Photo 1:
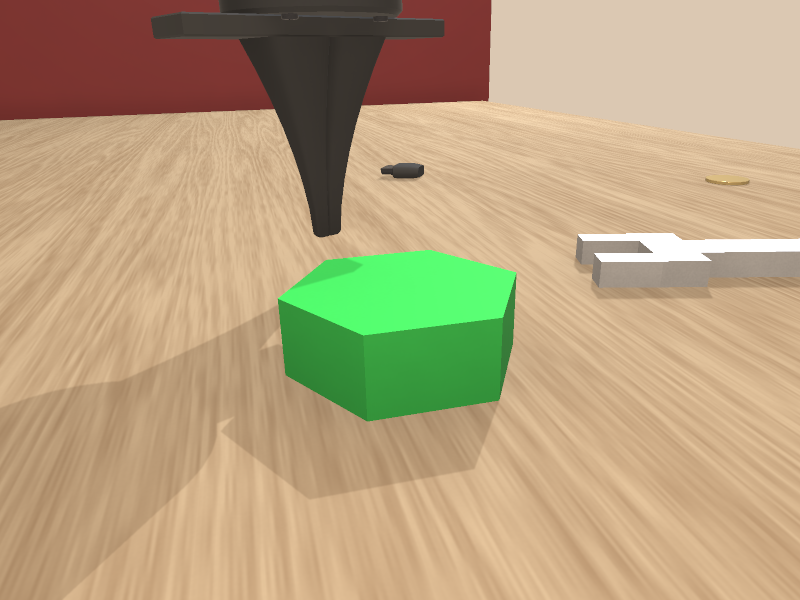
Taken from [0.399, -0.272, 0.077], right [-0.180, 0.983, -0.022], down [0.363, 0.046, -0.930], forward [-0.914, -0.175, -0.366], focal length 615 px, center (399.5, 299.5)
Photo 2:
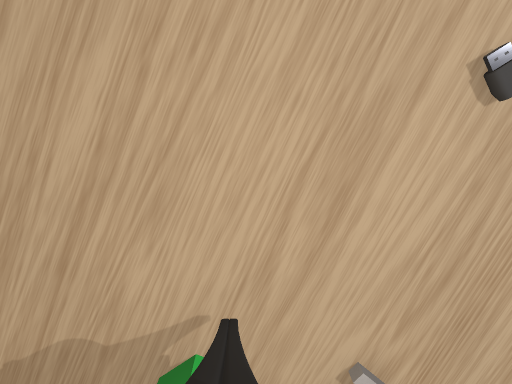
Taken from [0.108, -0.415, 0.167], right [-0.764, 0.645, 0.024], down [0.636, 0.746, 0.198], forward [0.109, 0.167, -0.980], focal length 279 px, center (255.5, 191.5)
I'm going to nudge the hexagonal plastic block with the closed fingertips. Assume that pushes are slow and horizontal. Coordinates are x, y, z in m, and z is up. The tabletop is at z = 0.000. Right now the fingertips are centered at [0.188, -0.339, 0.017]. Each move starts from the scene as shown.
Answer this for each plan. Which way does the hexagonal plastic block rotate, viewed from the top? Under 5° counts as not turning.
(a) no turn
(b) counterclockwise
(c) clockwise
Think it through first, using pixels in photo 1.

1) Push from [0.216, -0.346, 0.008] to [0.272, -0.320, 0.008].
Center of mass: [403, 322]
Path: [284, 281] to [305, 363]
Looking along the push, its line passes 0.028 m right of the center of mass.
Pushing on the right turns it counterclockwise.
Answer: b

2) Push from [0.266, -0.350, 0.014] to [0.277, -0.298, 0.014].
Center of mass: [403, 322]
Path: [199, 324] to [390, 356]
Looking along the push, its line passes 0.026 m right of the center of mass.
Pushing on the right turns it counterclockwise.
Answer: b

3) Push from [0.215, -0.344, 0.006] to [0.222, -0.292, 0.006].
Center of mass: [403, 322]
Path: [292, 287] to [443, 302]
Looking along the push, its line passes 0.028 m left of the center of mass.
Pushing on the left turns it clockwise.
Answer: c

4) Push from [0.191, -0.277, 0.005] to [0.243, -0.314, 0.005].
Center of mass: [403, 322]
Path: [495, 275] to [360, 329]
Looking along the push, its line passes 0.015 m right of the center of mass.
Pushing on the right turns it counterclockwise.
Answer: b
